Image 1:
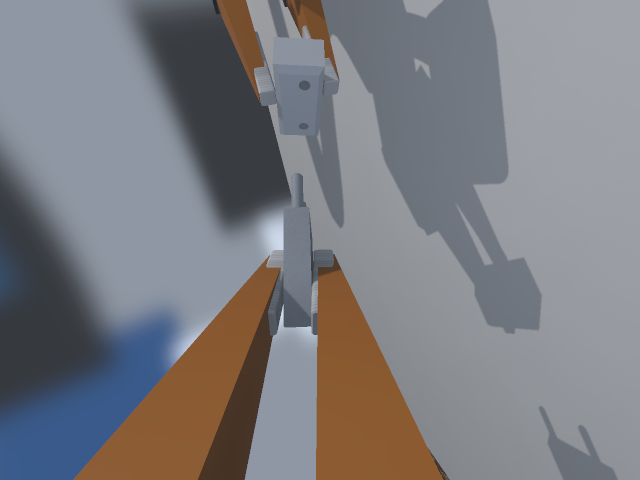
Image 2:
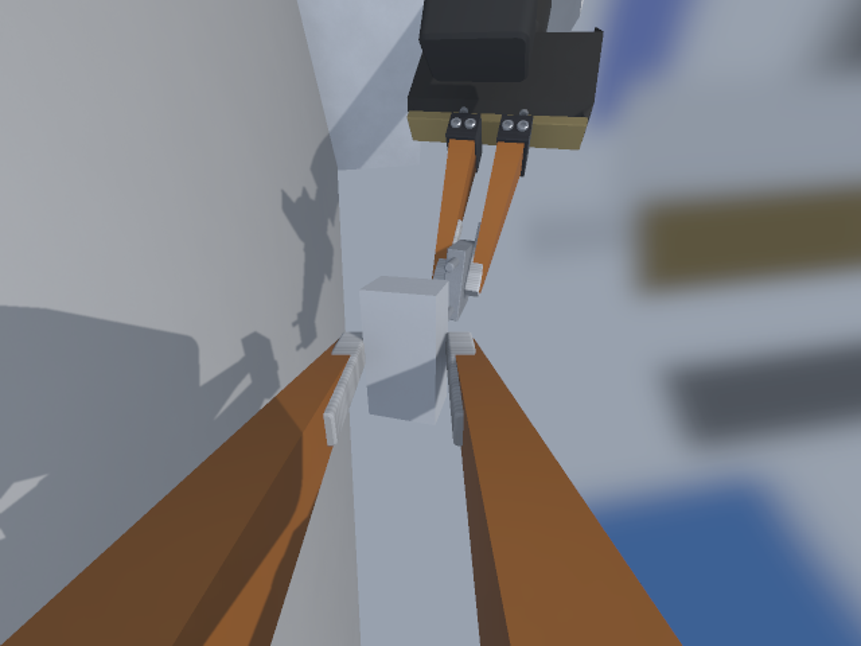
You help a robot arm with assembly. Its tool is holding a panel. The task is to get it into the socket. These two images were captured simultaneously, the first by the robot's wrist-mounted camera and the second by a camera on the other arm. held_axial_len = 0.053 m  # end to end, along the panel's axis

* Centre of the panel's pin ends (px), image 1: [299, 190]
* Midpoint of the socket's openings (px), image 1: [304, 108]
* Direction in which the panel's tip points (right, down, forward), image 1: [-0.04, -0.96, 0.29]
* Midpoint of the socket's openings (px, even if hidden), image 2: [410, 333]
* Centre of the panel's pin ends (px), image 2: [446, 294]
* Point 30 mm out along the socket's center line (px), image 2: [433, 304]
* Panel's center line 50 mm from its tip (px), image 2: [463, 271]
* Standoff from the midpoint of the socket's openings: 0.043 m
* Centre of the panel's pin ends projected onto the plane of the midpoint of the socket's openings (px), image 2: [417, 333]
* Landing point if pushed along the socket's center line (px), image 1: [299, 107]
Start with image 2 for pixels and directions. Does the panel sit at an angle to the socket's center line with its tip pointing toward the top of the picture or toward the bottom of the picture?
Up
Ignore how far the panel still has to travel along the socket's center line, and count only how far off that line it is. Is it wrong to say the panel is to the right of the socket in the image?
No
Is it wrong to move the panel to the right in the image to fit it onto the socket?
Yes
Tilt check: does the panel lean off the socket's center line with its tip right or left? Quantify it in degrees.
Right, 1.0°
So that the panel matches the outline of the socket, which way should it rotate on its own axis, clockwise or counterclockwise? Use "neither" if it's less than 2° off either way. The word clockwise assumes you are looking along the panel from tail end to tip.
Clockwise
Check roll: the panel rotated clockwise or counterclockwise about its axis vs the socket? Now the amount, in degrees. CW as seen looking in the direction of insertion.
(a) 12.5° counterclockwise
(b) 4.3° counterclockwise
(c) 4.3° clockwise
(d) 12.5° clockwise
b
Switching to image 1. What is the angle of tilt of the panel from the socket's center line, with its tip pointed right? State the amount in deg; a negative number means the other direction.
-1.0
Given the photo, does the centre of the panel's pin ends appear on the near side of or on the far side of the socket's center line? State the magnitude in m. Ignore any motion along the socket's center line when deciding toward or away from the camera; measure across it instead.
0.000 m
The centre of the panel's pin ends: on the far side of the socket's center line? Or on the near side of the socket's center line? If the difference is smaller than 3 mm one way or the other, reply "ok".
ok
